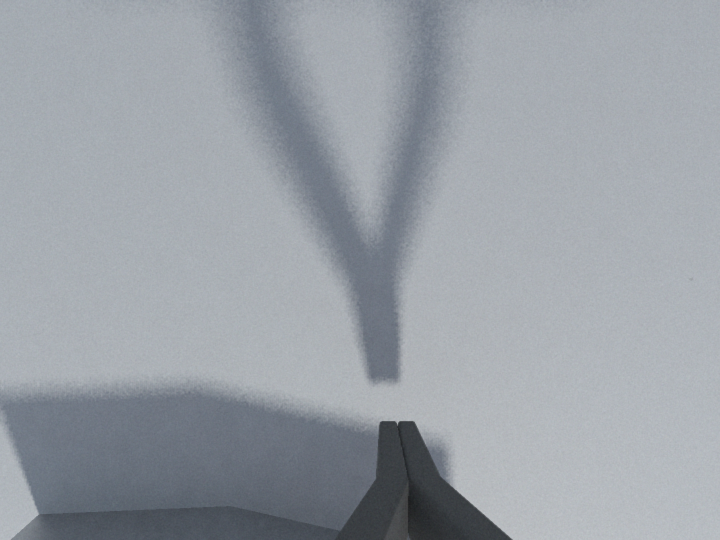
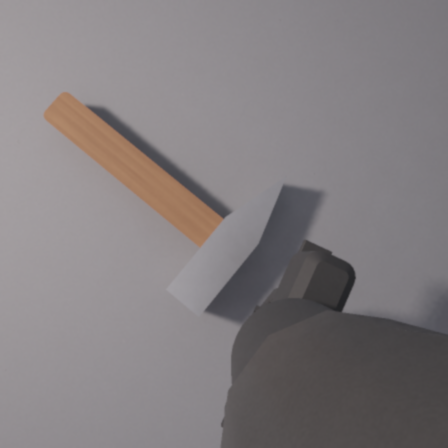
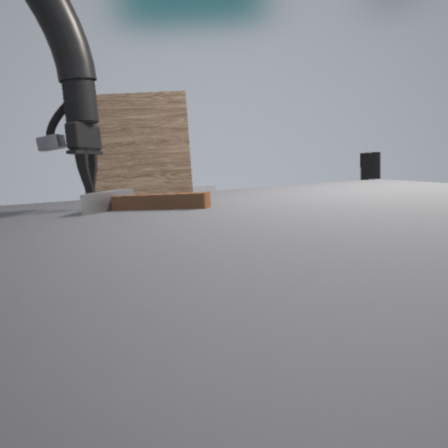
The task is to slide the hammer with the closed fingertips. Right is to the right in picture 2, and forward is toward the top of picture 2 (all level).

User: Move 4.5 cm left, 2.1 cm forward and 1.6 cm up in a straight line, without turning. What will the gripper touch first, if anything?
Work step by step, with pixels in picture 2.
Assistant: Path of the gripper's tip: (262, 314) to (202, 288)
Height above the table: 1.5 cm to 3.1 cm
After 3.2 cm, a finger hits the hammer at (220, 289).
Answer: The hammer
